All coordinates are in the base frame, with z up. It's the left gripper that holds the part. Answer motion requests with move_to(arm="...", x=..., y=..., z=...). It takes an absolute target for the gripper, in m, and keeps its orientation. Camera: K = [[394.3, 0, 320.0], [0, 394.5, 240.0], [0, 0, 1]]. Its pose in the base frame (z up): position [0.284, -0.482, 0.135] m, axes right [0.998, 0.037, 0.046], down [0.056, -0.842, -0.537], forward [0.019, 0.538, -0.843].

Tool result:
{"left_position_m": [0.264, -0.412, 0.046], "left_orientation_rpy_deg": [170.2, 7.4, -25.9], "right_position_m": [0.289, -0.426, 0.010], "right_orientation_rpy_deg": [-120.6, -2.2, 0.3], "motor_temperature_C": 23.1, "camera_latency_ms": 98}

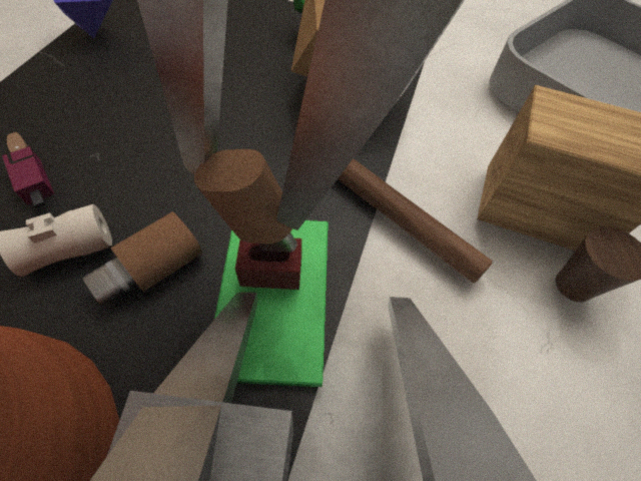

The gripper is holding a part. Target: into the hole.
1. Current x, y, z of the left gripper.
[0.264, -0.412, 0.046]

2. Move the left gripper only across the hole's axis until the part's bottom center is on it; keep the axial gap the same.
move_to(arm="left", x=0.260, y=-0.413, z=0.046)
